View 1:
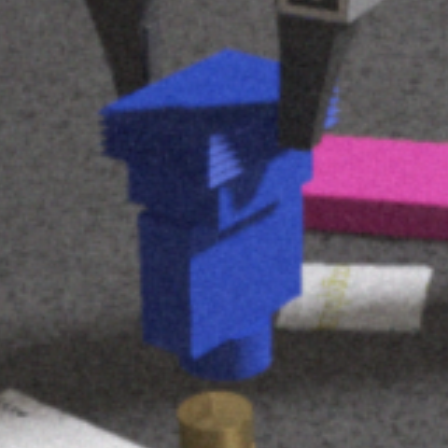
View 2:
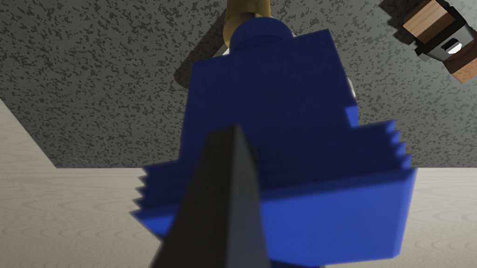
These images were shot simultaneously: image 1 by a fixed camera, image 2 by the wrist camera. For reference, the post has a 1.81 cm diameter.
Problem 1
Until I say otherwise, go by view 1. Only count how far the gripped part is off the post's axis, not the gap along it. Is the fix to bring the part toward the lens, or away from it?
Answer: Toward the lens, 4.7 mm.
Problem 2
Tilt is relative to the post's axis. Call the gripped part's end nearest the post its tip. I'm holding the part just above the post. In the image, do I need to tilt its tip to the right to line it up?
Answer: Yes
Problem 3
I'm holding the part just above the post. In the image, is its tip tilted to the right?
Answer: No
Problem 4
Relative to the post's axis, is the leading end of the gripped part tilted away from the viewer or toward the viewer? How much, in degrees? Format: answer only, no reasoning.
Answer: toward, 1 degree
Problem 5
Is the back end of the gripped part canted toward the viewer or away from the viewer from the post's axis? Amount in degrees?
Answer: away, 1 degree
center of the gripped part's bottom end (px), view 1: [224, 359]
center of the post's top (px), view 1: [215, 411]
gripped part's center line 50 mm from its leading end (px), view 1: [220, 167]
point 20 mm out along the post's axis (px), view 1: [211, 338]
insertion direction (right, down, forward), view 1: [0.08, 0.84, 0.54]
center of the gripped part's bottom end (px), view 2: [261, 47]
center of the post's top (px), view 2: [247, 35]
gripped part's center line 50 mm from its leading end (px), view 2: [272, 164]
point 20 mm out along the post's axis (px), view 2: [246, 67]
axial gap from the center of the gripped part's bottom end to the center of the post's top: 11.4 mm
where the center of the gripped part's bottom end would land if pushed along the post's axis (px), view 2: [261, 29]
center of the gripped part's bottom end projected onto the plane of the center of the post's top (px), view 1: [226, 400]
